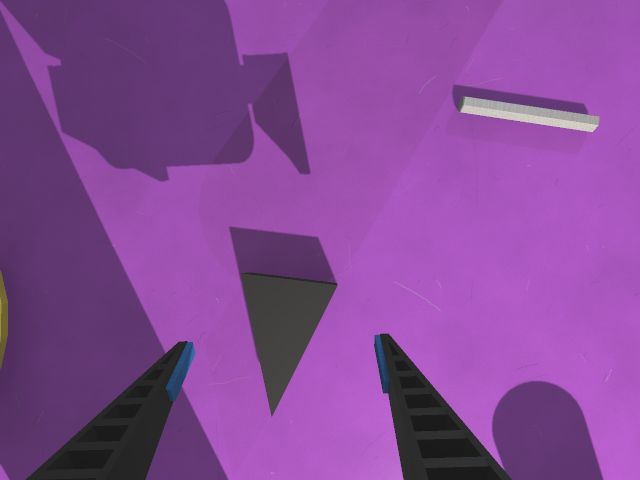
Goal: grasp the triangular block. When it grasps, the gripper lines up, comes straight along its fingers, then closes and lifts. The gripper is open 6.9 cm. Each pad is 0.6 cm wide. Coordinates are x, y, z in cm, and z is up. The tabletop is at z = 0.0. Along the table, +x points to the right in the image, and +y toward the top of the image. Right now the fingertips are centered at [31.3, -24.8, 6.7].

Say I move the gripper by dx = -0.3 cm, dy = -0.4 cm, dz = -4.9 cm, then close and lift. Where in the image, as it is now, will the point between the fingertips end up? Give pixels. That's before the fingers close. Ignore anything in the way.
[289, 331]

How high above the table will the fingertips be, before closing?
1.8 cm

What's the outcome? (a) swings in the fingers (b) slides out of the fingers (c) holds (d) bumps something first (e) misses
c
